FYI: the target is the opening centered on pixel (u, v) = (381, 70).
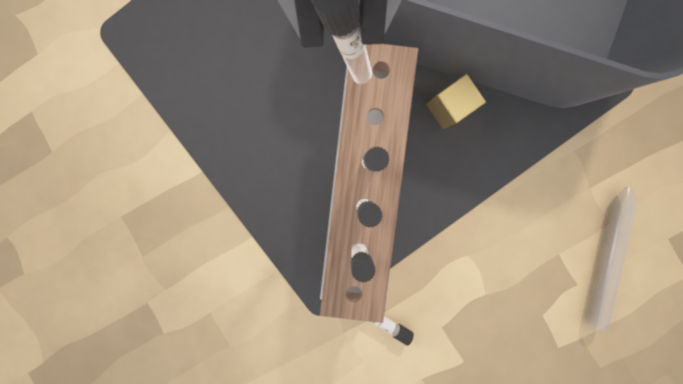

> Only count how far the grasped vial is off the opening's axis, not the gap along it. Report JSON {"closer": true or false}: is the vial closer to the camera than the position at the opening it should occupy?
{"closer": true}

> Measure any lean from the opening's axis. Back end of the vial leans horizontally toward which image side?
Left

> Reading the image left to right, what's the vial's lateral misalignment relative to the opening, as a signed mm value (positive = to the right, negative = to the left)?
-7.8 mm
